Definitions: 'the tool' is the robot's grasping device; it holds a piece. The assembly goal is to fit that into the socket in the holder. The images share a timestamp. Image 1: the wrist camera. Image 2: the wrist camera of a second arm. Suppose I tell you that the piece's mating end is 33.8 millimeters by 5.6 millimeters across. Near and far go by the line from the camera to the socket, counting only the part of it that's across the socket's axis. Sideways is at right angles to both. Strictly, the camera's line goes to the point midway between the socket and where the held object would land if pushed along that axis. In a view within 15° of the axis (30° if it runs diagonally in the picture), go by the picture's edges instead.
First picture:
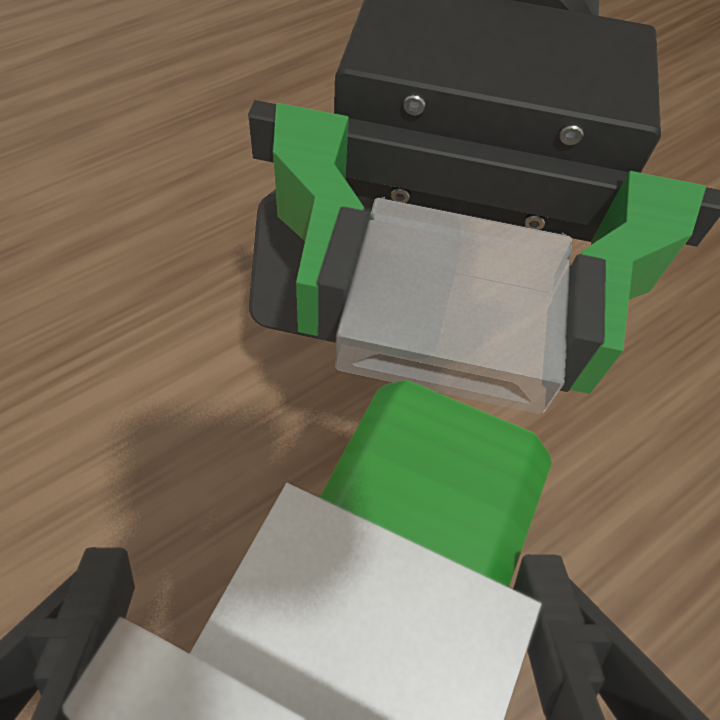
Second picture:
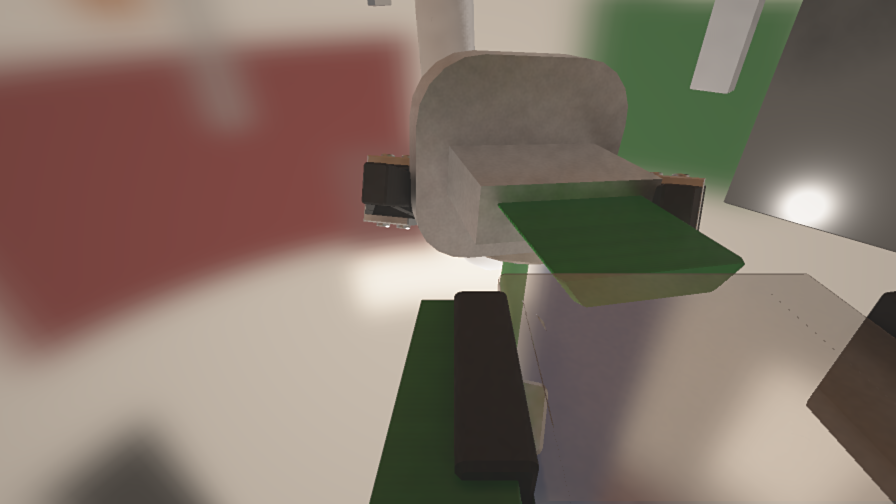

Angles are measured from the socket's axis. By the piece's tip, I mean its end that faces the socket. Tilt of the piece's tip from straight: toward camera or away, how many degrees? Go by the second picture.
Away, 9°
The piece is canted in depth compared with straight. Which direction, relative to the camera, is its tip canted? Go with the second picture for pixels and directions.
Away from the camera
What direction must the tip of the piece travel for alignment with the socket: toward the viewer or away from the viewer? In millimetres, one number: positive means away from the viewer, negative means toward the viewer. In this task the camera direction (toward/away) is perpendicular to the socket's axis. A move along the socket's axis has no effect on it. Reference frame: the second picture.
-3.8
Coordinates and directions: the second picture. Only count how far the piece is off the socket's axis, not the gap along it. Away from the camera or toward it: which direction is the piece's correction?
Toward the camera.
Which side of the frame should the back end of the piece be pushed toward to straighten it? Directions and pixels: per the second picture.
Right
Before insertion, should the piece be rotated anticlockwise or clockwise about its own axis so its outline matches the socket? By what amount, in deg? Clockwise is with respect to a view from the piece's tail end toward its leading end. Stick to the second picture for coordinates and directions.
3 degrees clockwise
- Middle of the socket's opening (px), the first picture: (443, 376)
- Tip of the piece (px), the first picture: (466, 412)
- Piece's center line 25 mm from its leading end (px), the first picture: (411, 537)
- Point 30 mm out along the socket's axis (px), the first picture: (416, 533)
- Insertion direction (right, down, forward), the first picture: [0.21, -0.83, 0.51]
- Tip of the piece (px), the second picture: (656, 285)
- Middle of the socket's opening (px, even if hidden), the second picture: (642, 310)
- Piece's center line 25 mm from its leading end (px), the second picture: (577, 216)
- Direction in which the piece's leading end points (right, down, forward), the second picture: [0.24, 0.51, -0.83]
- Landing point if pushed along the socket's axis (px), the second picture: (677, 314)
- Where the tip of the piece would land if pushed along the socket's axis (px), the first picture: (471, 380)
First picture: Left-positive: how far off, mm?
-5.2 mm
